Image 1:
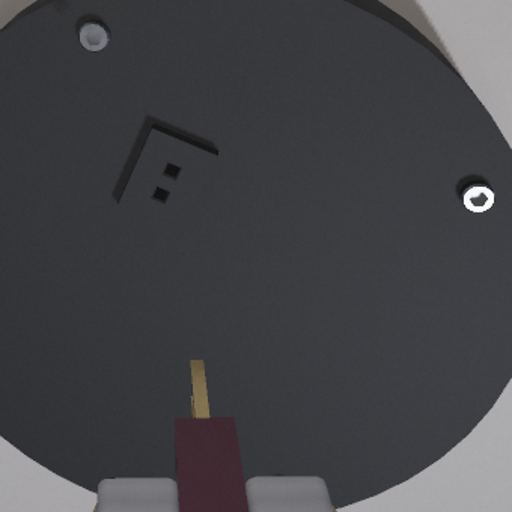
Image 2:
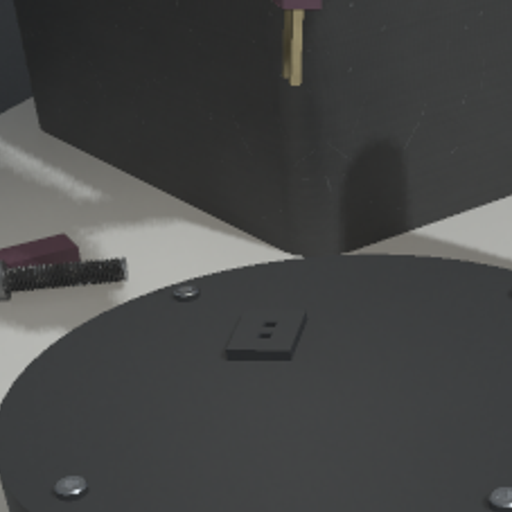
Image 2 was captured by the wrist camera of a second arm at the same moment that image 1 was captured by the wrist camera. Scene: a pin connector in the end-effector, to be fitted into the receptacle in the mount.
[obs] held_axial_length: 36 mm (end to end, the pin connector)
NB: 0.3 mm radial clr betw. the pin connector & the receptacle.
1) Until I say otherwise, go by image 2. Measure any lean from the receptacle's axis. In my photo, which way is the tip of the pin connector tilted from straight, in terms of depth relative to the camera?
Toward the camera
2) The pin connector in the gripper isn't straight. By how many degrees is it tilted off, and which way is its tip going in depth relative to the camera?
2.6°, tip toward the camera
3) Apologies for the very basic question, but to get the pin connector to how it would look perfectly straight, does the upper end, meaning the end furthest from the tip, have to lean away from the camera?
No
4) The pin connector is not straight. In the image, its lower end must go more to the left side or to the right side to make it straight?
right
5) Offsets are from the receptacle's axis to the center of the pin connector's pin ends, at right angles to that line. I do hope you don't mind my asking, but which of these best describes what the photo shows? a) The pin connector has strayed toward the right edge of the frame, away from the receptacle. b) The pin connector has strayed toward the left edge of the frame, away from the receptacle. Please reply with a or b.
a
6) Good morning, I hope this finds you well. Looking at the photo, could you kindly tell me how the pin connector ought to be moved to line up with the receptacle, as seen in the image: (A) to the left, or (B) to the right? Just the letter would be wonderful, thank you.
A
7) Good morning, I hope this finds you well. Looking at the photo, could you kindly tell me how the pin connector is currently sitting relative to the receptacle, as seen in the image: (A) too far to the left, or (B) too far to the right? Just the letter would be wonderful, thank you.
B
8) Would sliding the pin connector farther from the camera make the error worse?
No
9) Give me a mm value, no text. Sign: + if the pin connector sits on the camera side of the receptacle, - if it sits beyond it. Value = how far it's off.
2
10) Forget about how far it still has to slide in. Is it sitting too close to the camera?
Yes
